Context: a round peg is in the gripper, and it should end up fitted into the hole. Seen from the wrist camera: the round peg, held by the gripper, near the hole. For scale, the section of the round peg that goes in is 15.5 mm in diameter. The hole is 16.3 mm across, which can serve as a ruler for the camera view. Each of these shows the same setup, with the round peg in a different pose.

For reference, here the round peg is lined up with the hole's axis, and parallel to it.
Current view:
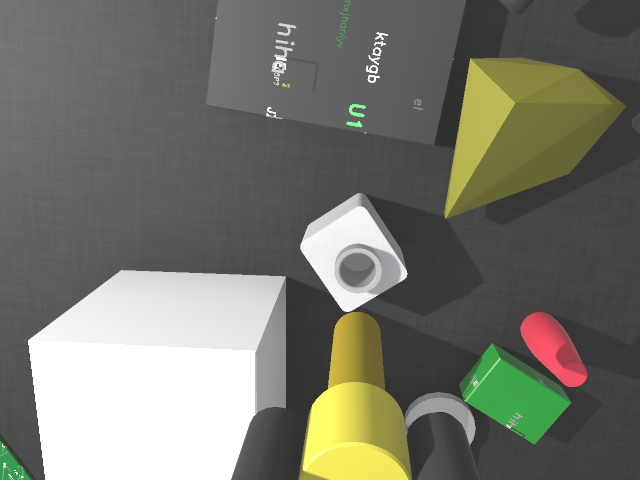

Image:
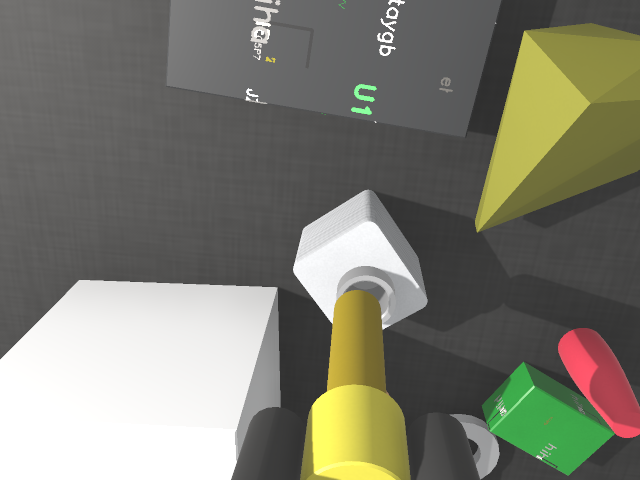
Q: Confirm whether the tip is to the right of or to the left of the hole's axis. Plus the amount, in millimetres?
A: 3 mm left
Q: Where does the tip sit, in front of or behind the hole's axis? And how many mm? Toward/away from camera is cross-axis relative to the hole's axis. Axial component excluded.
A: 5 mm in front
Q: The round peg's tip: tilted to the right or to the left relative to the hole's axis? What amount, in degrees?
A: 0.0°
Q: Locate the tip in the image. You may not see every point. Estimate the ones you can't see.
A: (357, 309)
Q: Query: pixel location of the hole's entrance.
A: (365, 302)
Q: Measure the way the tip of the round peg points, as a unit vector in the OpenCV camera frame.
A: [0.07, -0.39, 0.92]

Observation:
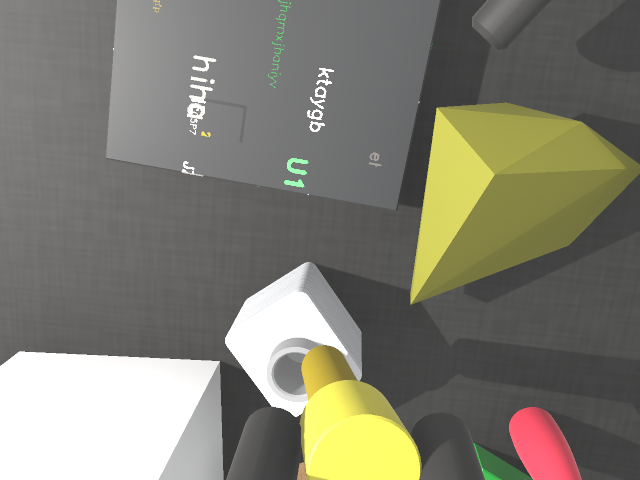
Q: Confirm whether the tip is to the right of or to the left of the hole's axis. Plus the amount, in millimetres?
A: 9 mm right
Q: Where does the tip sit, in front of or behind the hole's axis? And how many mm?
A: 7 mm in front
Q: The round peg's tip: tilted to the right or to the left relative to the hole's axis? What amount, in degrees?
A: 7.2° left
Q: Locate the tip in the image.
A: (324, 367)
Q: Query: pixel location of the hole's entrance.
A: (296, 375)
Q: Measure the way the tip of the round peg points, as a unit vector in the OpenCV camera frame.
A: [-0.09, -0.05, 0.99]

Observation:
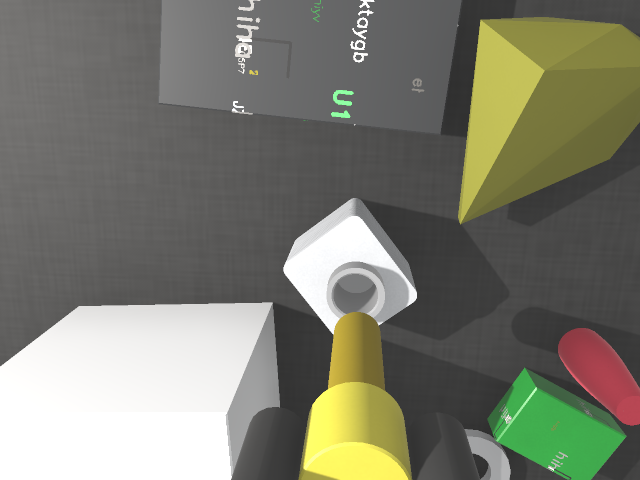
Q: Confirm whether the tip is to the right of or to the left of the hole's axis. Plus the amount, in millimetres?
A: 1 mm right
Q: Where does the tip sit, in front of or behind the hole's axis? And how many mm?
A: 7 mm behind
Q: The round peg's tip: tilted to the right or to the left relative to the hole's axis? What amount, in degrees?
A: 0.0°
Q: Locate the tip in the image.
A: (357, 332)
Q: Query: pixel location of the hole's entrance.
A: (355, 295)
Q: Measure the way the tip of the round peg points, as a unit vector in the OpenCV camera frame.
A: [0.07, -0.26, 0.96]

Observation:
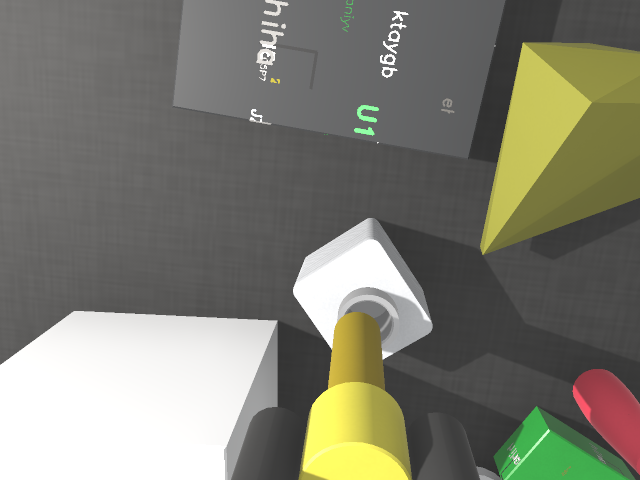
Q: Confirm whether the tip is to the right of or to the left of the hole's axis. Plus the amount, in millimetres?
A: 4 mm left
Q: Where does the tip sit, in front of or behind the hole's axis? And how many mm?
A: 1 mm behind
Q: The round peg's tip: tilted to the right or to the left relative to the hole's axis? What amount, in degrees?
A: 0.9° left
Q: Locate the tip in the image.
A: (357, 332)
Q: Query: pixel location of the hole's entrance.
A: (368, 324)
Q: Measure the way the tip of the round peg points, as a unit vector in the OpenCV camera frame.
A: [0.07, -0.26, 0.96]
